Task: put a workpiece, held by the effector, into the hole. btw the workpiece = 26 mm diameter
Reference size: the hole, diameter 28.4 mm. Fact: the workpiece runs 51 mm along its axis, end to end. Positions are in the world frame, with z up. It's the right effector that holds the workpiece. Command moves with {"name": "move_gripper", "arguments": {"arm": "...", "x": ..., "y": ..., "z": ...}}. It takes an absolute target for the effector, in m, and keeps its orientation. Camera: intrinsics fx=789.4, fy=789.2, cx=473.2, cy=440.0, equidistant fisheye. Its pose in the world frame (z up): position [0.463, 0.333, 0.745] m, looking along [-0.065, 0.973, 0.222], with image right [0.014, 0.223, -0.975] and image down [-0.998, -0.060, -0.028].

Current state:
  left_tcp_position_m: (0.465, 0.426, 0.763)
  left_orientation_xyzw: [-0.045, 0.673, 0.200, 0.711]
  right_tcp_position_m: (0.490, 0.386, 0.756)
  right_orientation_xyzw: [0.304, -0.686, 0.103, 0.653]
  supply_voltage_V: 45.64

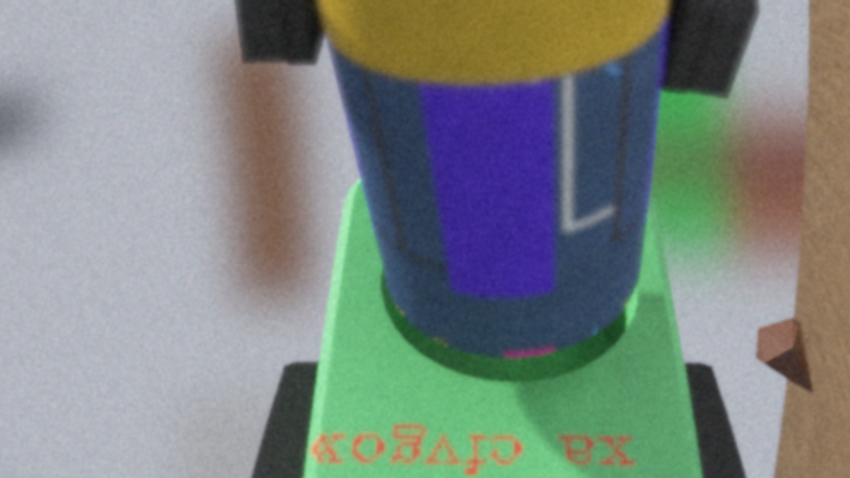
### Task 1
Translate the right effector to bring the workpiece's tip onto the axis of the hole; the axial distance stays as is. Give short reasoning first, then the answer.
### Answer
Now at (0.490, 0.386, 0.756)
Move by (0.002, 0.002, 0.000)
x: 0.490 + 0.002 = 0.492
y: 0.386 + 0.002 = 0.388
z: 0.756 + 0.000 = 0.756
So: {"name": "move_gripper", "arguments": {"arm": "right", "x": 0.492, "y": 0.388, "z": 0.756}}
